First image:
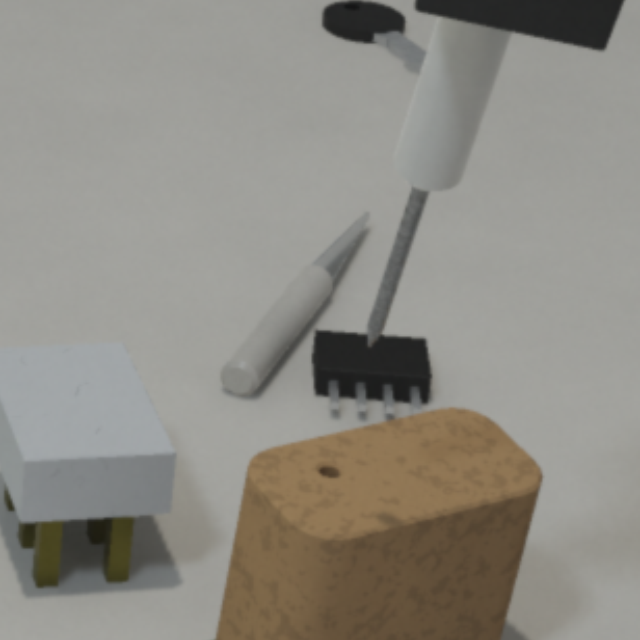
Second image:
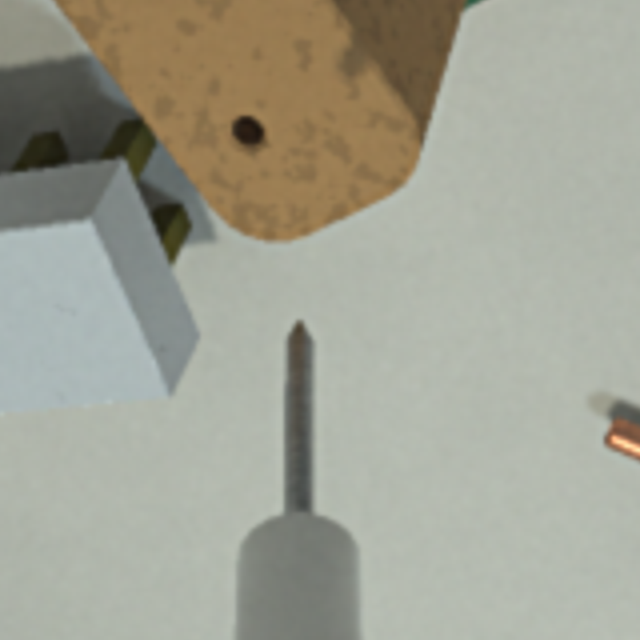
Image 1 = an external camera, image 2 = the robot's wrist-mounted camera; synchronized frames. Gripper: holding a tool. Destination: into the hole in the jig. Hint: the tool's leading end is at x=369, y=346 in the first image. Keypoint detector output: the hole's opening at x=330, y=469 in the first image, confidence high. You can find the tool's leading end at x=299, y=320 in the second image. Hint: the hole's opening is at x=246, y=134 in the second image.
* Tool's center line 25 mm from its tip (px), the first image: x=411, y=218
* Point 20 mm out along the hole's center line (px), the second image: x=200, y=250
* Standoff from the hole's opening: 30.0 mm
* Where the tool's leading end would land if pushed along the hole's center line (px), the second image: x=360, y=137
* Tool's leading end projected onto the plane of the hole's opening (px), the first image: x=333, y=513

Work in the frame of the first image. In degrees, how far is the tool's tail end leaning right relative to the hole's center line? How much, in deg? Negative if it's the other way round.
5

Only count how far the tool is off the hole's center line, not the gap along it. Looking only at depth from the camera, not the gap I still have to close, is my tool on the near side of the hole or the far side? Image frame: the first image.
It's on the near side.

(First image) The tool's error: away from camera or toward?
Toward the camera.

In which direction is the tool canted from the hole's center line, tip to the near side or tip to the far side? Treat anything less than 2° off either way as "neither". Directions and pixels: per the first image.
Far side

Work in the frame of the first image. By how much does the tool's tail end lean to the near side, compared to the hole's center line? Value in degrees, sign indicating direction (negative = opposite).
11
